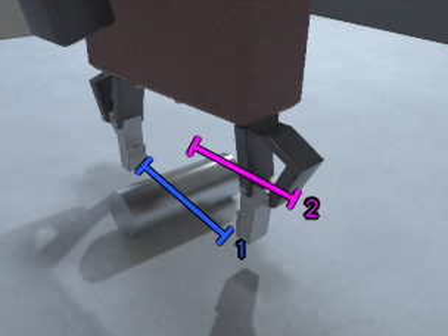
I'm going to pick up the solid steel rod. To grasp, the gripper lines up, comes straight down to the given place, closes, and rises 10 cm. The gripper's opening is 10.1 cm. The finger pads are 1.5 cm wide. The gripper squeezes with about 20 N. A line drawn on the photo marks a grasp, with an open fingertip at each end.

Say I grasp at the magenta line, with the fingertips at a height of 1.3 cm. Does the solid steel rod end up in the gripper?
No.
